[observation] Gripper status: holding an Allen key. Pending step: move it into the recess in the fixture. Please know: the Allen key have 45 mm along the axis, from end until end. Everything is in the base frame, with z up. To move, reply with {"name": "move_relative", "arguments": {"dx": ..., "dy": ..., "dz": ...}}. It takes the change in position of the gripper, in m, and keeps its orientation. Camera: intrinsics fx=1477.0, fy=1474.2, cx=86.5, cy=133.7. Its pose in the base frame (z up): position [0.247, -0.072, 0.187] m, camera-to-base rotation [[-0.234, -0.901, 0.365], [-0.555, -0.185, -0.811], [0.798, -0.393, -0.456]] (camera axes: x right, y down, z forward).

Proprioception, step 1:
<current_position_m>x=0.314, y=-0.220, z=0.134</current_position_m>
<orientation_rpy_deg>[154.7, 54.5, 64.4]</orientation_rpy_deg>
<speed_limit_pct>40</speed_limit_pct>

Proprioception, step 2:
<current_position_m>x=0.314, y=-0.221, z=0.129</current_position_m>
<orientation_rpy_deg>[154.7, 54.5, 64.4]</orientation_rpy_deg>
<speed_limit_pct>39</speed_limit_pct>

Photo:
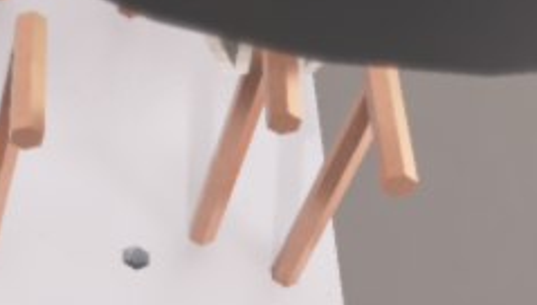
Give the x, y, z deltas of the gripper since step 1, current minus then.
x=0.000, y=-0.001, z=-0.005
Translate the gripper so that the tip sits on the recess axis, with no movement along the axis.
{"name": "move_relative", "arguments": {"dx": -0.001, "dy": 0.007, "dz": -0.006}}
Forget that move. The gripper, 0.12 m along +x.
{"name": "move_relative", "arguments": {"dx": 0.120, "dy": 0.000, "dz": 0.000}}
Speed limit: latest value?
39%
